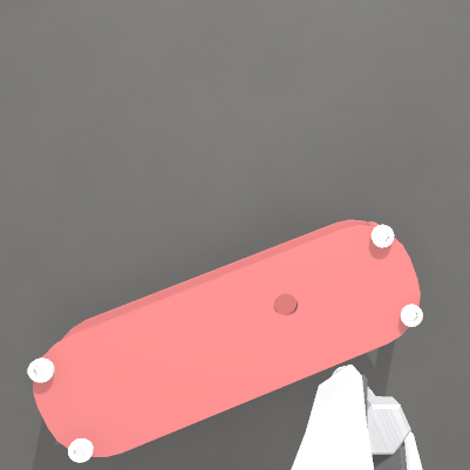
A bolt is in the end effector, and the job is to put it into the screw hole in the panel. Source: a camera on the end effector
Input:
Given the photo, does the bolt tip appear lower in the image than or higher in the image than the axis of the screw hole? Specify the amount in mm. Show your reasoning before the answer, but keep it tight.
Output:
Tip at [343, 378], screw hole at [285, 305]
Gap along the axis ≈ 44.5 mm
Pushed straight in, it lands at [323, 329]
Its miss has a component of 25.6 px down in the image
Scale that way ≈ 3.41 px/mm
Offset = 25.6 / 3.41 = 7.5 mm
Final answer: Lower, 7.5 mm
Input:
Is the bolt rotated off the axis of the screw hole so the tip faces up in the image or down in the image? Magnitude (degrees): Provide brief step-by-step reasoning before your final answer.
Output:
Tip at [343, 378]
30 mm back along its center line: [381, 428]
If it were straight, that would be at [365, 431]
The difference has a component of 2.1 px up in the image
At about 5.27 px/mm, that's 2.1 / 5.27 = 0.4 mm
Its rear end leans asin(0.4 / 30) = 1° that way, so its tip points down in the image
Final answer: Down, 1 degree
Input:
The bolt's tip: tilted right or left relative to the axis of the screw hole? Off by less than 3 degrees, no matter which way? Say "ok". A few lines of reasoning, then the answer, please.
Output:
Tip at [343, 378]
30 mm back along its center line: [381, 428]
If it were straight, that would be at [365, 431]
The difference has a component of 16.6 px right
At about 5.47 px/mm, that's 16.6 / 5.47 = 3.0 mm
Its rear end leans asin(3.0 / 30) = 6° that way, so its tip points left
Final answer: Left
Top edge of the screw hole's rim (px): [285, 293]
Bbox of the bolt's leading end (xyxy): [331, 366, 356, 390]
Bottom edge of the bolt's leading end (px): [343, 391]
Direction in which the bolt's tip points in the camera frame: [-0.26, -0.13, 0.96]
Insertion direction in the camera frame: [-0.16, -0.14, 0.98]
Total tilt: 6 degrees
